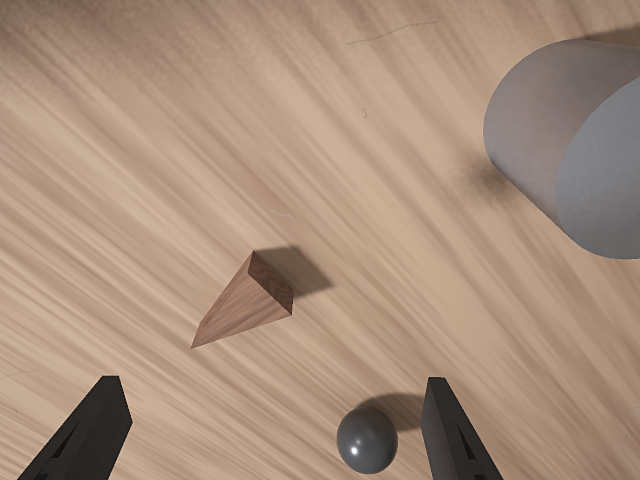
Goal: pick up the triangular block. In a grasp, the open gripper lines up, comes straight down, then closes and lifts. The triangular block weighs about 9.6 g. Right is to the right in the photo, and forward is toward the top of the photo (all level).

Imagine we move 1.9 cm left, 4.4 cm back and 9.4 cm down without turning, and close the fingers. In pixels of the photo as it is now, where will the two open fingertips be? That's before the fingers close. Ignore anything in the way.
[180, 307] and [333, 308]

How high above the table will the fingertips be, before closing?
1.0 cm

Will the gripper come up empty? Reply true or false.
false

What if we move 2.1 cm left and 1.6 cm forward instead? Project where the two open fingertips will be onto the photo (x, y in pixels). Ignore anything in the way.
[20, 354] and [341, 355]

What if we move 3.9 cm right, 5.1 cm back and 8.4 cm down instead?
[298, 331] and [454, 332]

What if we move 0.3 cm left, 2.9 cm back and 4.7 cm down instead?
[182, 351] and [380, 352]

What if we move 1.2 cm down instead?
[143, 365] and [414, 366]

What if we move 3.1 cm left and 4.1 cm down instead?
[80, 301] and [304, 302]

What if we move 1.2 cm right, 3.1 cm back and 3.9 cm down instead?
[220, 372] and [425, 373]

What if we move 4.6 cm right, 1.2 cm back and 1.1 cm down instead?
[310, 398] and [569, 399]
